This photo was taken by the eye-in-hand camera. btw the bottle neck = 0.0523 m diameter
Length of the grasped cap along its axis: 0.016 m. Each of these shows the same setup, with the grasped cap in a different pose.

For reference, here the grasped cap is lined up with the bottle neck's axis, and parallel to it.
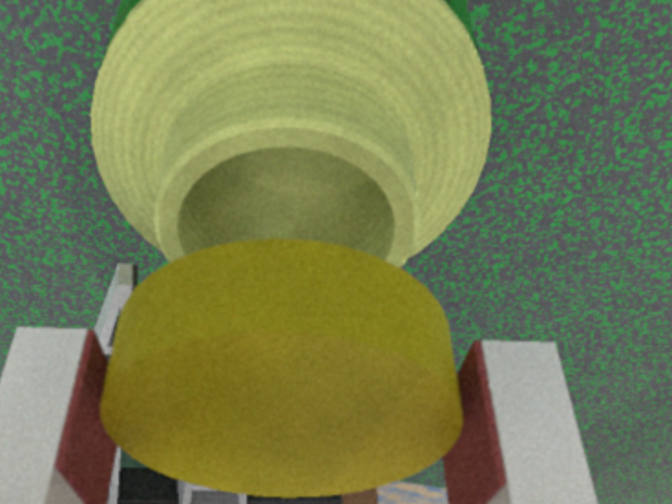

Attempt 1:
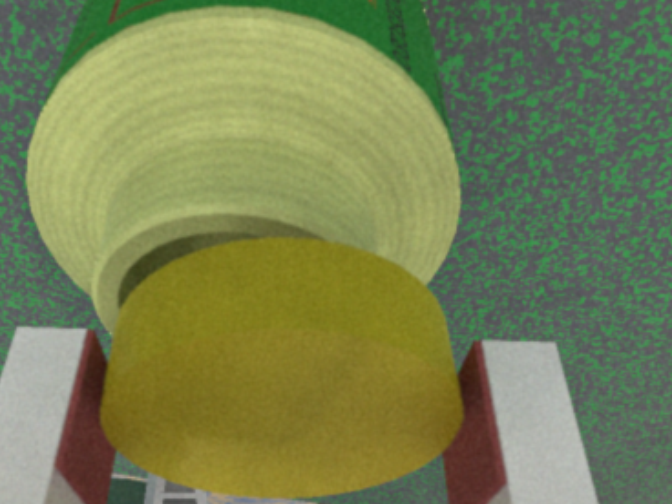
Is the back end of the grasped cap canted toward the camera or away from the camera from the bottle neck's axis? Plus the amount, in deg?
0°
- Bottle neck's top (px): (236, 319)
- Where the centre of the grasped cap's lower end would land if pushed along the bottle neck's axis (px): (280, 319)

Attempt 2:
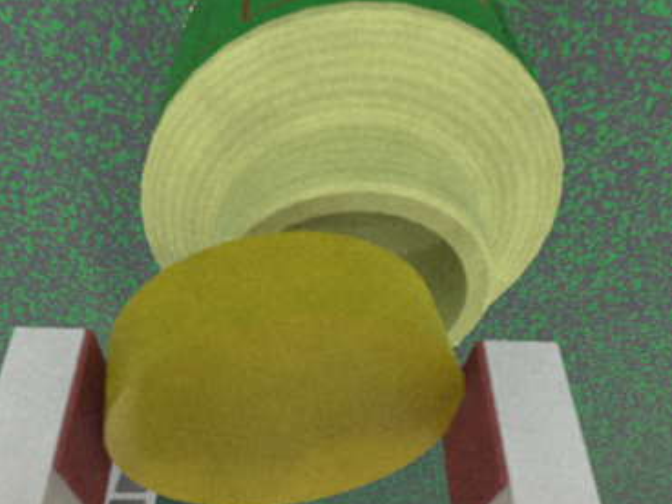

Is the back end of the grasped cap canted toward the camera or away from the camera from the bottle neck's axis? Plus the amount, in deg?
Away, 2°
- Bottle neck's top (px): (347, 305)
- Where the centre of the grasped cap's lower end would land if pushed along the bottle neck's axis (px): (275, 303)

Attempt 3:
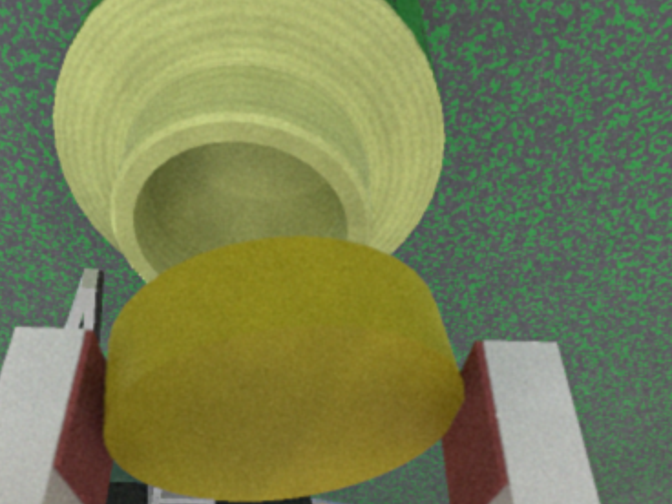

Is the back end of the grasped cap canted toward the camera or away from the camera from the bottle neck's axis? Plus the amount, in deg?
Away, 2°
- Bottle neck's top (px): (240, 238)
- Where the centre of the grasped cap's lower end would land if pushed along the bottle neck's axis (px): (280, 244)

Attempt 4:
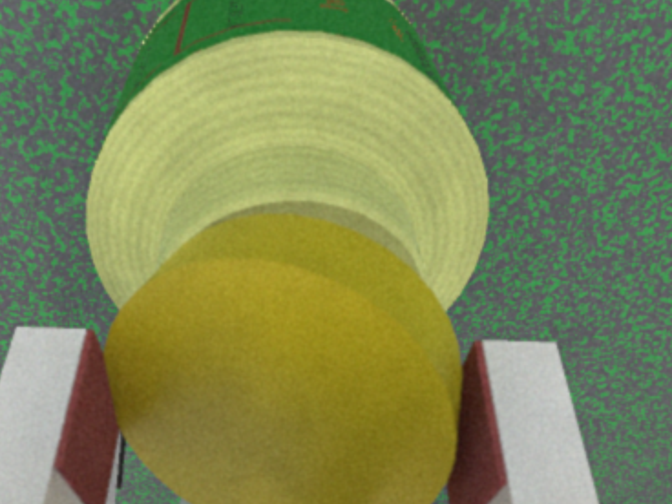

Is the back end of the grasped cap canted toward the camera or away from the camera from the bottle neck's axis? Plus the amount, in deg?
Toward, 11°
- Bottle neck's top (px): (289, 318)
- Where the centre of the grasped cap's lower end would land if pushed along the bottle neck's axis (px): (289, 319)

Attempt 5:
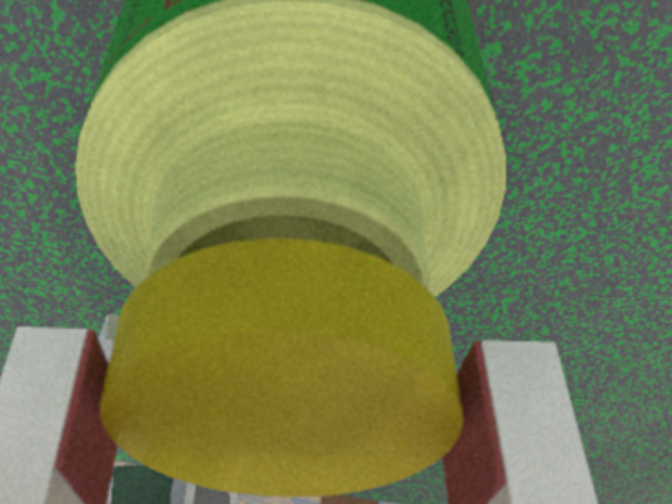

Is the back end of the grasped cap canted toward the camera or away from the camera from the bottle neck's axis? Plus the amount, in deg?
0°
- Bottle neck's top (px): (283, 303)
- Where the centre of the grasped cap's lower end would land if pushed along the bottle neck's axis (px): (283, 302)

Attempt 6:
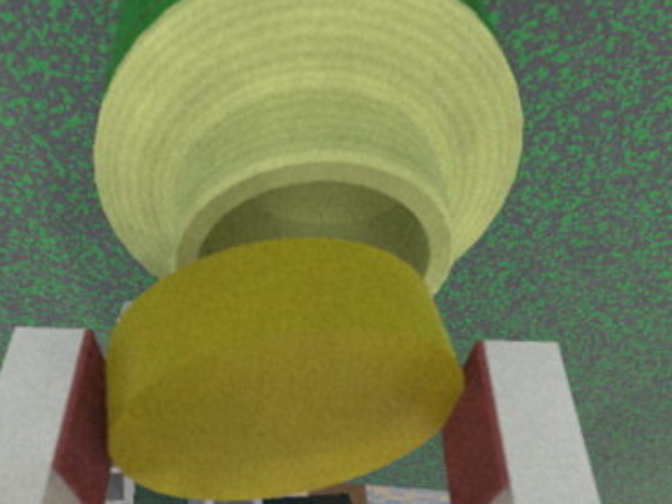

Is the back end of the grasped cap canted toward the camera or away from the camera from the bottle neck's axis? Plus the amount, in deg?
Away, 1°
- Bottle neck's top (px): (312, 274)
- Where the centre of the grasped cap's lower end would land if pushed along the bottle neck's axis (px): (269, 283)

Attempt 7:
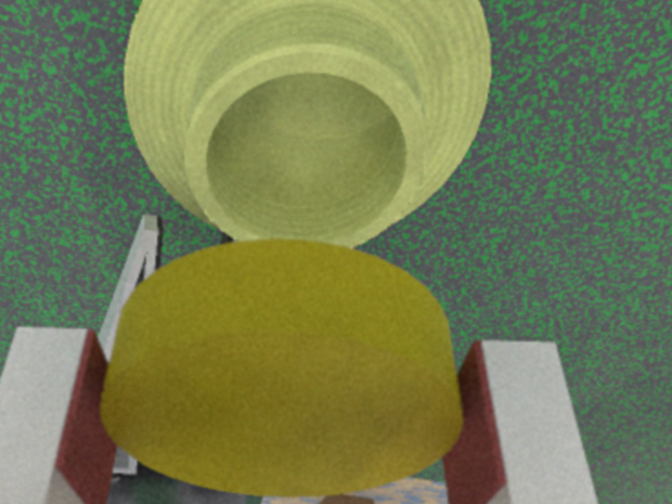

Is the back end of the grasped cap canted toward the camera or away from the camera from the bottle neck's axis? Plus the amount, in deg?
Away, 3°
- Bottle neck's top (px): (305, 171)
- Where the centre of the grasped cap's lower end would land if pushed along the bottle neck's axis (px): (283, 182)
